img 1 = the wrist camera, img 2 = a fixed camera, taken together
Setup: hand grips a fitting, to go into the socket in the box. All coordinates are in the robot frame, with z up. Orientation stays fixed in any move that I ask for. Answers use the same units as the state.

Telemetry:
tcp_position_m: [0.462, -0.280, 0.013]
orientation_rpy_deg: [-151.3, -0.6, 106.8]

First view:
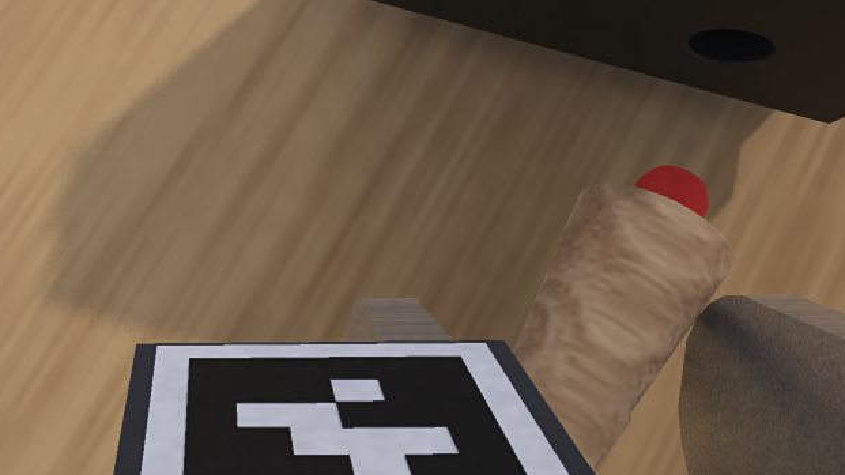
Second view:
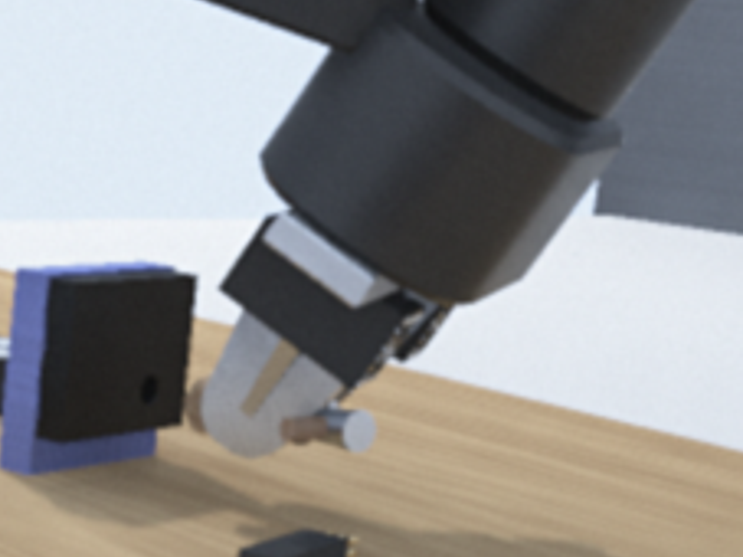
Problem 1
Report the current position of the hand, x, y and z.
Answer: [0.462, -0.280, 0.013]
